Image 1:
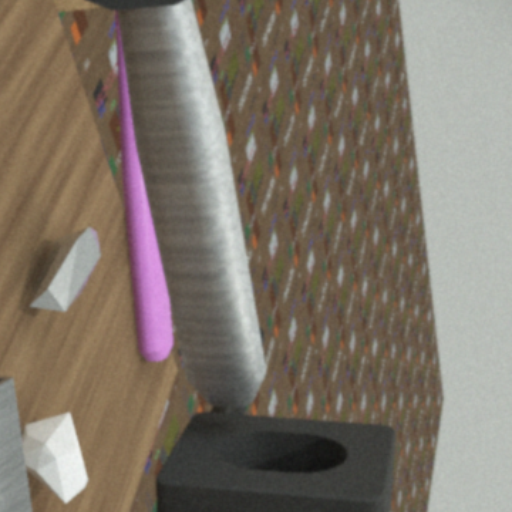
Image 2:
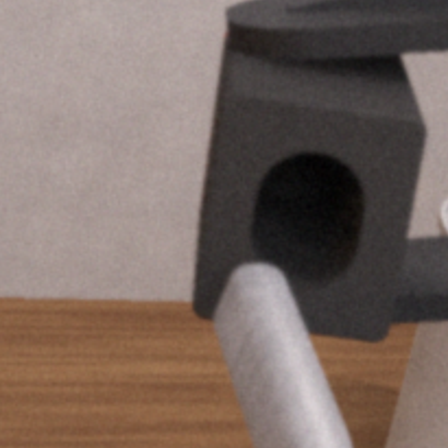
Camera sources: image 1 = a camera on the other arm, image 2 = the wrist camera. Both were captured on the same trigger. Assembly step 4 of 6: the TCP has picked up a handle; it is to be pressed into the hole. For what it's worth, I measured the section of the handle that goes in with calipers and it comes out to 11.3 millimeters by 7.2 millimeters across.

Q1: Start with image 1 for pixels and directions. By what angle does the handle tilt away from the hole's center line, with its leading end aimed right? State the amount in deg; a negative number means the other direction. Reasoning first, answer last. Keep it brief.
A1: Leading end at (230, 398)
50 mm back along its center line: (157, 24)
If it were straight, that would be at (233, 5)
The difference has a component of 72.4 px left
At about 8.59 px/mm, that's 72.4 / 8.59 = 8.4 mm
Its tail end leans asin(8.4 / 50) = 10° that way, so its leading end points right
So: 10

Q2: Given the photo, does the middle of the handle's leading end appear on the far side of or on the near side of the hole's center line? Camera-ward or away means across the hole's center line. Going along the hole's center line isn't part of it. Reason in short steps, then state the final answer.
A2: Image 1: leading end at (230, 398), hole at (281, 451)
Image 2: leading end at (243, 288), hole at (307, 221)
Let g be the gap along the axis, d the offset away from image 1's camera, and s the offset to the right in image 1
s ≈ -7.0 mm
In image 1 it looks 7.0 mm out along the axis: 0.92 g + 0.39 d + 0.01 s = 7.0
In image 2 it looks -8.4 mm across the axis (right is positive): -1.0 d + 0.09 s = -8.4
Solving: g = 4.4 mm, d = 7.8 mm
So: far side

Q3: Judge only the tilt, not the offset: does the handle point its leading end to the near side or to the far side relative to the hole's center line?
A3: far side

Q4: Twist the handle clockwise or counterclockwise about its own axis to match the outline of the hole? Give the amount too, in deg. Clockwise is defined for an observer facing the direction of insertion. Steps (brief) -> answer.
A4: Across its leading end, its midline runs from (208, 397) to (253, 400)
Matched to the hole, that would run from (207, 400) to (254, 397)
So it's rolled about 13° clockwise
So: 13° counterclockwise
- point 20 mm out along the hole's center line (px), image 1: (285, 304)
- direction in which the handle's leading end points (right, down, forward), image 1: [0.17, 0.80, 0.57]
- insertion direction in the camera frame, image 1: [0.00, 0.90, 0.43]
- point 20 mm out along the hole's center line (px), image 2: (312, 277)
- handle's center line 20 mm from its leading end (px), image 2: (276, 376)
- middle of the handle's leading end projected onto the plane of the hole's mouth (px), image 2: (243, 276)
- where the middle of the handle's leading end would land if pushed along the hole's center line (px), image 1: (230, 428)
